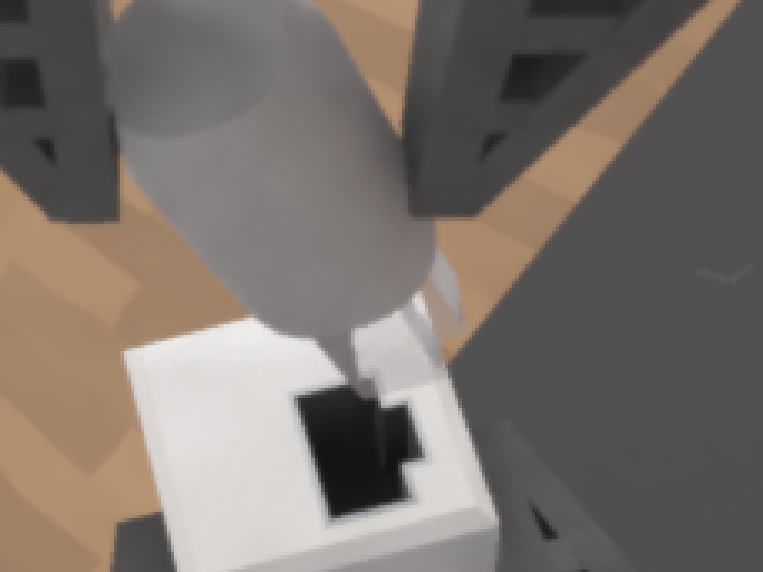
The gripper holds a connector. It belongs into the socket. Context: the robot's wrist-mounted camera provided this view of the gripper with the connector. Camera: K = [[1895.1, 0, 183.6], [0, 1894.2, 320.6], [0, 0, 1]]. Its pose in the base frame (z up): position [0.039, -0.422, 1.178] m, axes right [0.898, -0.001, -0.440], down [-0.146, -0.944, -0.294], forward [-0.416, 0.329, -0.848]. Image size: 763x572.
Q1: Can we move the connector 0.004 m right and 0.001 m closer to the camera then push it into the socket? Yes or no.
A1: No. That move goes the wrong way. Swing the connector's tail end 15 degrees right and 4 degrees farther from the camera, pivoting on its leading end. Roll it 8 degrees counterclockwise, as seen from its tail end. Shift the connector 0.004 m left and 0.001 m closer to the camera. Then slide it straight in.
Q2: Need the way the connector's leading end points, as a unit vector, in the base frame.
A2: [-0.08, -0.08, -0.99]
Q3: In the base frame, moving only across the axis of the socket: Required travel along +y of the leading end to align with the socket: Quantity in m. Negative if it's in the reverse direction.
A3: -0.001
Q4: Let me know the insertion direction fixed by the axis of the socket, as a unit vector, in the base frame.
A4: [-0.33, -0.15, -0.93]
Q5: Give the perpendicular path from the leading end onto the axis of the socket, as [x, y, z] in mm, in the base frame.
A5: [-3.7, -0.9, 1.5]
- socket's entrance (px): (351, 447)
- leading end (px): (393, 323)
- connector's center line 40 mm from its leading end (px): (209, 71)
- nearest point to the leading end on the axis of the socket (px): (342, 335)
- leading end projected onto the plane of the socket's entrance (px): (397, 436)
